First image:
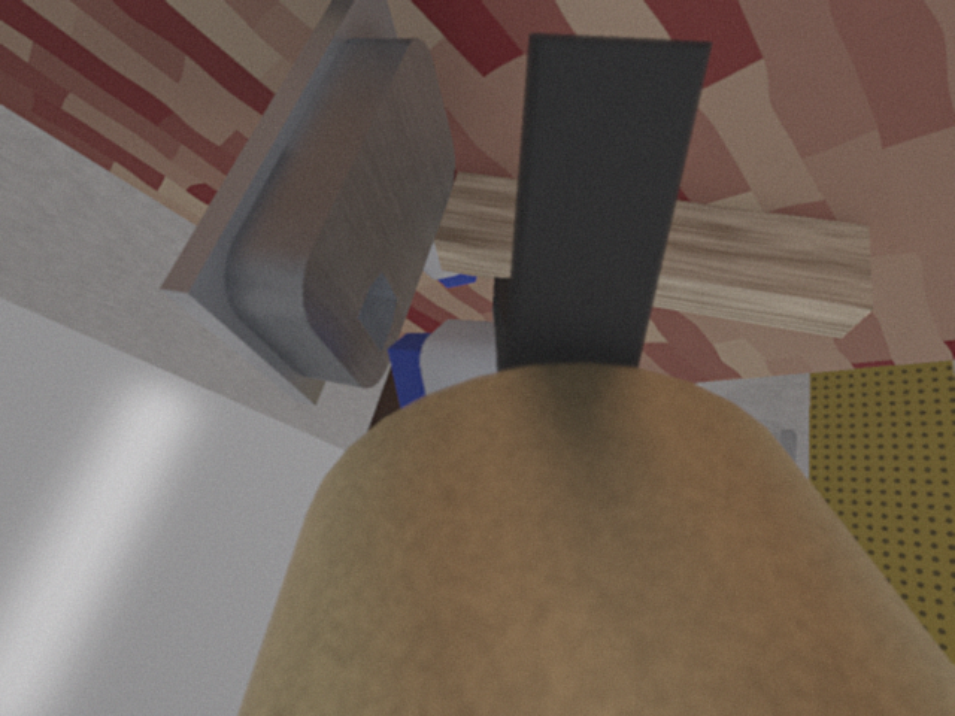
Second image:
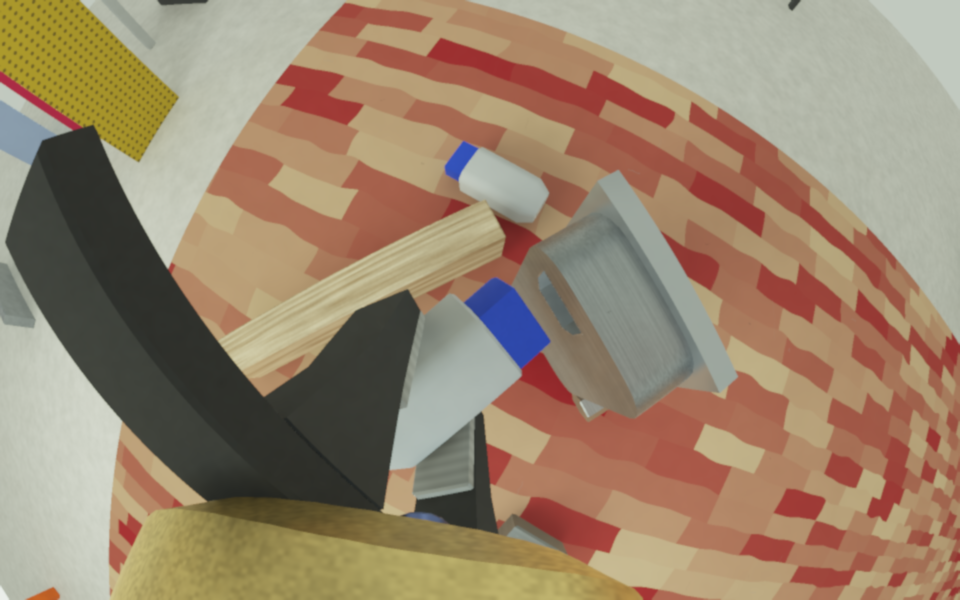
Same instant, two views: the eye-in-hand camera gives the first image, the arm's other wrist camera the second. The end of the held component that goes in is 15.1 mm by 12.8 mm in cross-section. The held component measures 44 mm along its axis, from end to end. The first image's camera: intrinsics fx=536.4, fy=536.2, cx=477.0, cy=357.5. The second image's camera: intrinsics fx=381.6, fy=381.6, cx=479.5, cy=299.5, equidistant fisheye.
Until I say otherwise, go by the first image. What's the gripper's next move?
Swing the held component's rear end 4.4° down in the image and 9.8° farther from the camera, pivoting on its tip. Roll it 34.4° counterclockwise, as seen from its rear end. Shift the held component 11.3 mm up in the image and 0.7 mm farther from the camera. Then slide it straight in.
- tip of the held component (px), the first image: [409, 366]
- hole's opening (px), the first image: [380, 310]
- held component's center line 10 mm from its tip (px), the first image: [449, 370]
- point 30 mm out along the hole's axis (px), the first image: [509, 329]
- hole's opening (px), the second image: [556, 305]
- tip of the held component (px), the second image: [518, 305]
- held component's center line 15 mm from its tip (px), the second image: [462, 354]
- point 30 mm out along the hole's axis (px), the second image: [444, 372]
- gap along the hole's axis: 9.3 mm
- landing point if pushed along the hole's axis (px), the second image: [556, 282]
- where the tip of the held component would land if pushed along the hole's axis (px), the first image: [370, 359]
